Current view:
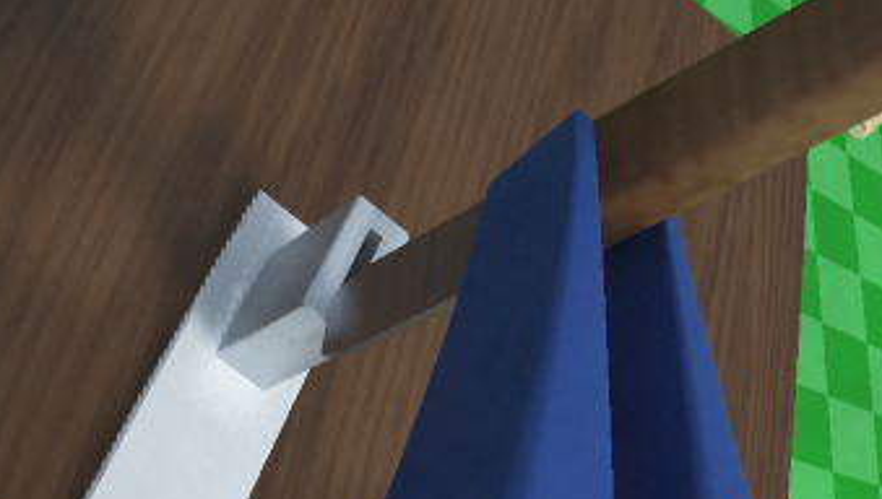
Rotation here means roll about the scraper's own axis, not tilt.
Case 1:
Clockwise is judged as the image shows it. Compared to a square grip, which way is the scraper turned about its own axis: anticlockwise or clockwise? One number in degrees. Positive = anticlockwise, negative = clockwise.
12.5
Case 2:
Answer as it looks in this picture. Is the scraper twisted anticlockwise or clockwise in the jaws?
Anticlockwise
